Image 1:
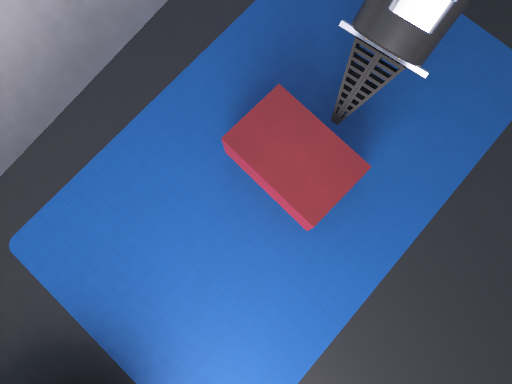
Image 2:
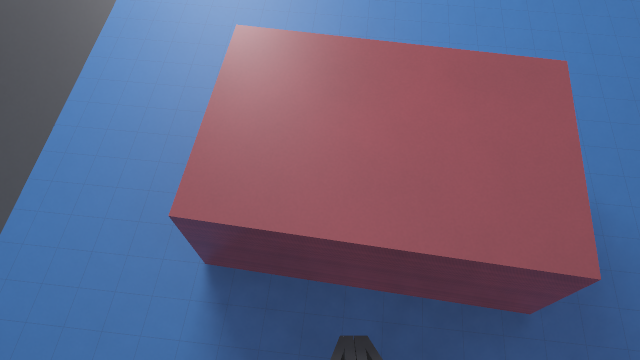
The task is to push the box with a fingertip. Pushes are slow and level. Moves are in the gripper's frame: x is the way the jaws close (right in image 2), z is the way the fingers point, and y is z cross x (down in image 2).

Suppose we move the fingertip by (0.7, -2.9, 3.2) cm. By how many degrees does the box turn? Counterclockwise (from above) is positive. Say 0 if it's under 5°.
0

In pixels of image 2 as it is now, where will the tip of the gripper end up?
(368, 232)

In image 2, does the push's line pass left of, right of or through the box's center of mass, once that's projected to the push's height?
Through it

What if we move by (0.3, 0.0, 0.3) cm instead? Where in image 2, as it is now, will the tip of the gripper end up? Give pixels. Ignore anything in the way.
(361, 352)

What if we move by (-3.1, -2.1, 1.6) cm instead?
(259, 273)
